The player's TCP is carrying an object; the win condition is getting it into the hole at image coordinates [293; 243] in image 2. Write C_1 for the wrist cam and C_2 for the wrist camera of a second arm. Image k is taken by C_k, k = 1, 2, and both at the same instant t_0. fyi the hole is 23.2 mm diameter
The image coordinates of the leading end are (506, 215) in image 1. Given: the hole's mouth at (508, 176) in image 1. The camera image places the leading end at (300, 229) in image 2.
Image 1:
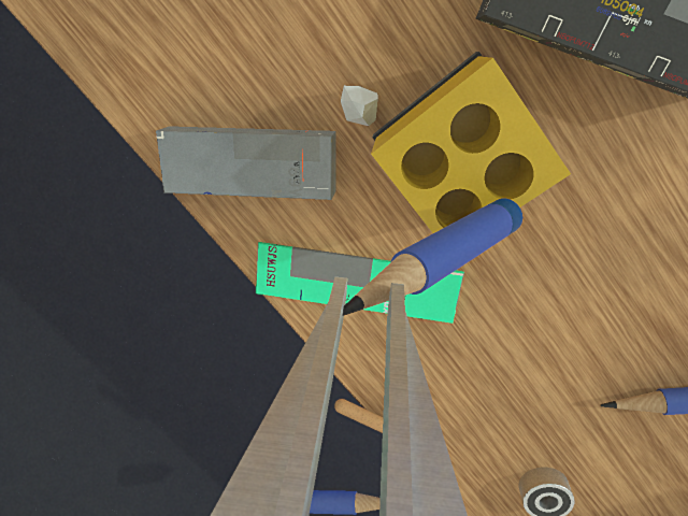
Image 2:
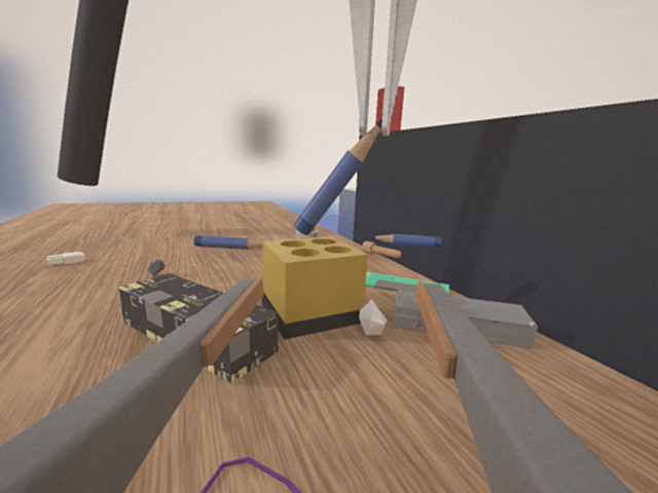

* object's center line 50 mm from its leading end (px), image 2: (333, 186)
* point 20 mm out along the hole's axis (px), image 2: (293, 221)
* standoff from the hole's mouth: 9 mm
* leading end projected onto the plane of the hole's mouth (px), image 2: (300, 239)
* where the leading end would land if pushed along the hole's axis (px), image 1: (502, 209)

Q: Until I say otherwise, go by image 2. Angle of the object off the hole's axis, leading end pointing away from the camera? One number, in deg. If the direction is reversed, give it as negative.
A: 11

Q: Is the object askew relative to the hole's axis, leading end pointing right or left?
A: left

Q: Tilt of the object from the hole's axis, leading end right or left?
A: left

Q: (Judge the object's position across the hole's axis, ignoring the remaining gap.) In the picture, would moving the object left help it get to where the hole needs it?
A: Yes

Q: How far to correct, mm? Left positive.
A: 7 mm

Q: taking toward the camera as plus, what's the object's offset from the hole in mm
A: -15 mm

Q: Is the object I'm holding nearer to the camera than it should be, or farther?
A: It's farther than it should be.

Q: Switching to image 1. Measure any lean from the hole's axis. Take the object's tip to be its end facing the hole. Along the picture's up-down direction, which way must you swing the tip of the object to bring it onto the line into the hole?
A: Downward

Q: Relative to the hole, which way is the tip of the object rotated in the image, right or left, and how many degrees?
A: Right, 35 degrees

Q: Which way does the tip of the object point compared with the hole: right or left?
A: Right
